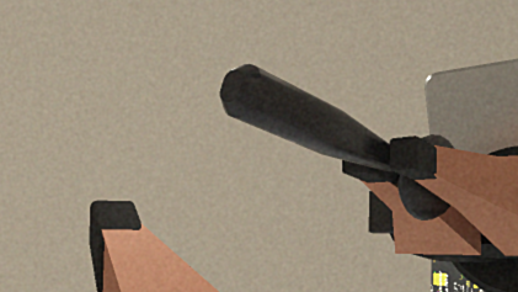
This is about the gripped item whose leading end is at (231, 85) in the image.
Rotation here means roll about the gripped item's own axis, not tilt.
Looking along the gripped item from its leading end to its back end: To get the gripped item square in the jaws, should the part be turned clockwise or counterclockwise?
counterclockwise
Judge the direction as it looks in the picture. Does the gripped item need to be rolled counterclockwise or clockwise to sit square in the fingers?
counterclockwise
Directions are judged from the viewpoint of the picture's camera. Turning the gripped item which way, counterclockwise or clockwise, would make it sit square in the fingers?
counterclockwise
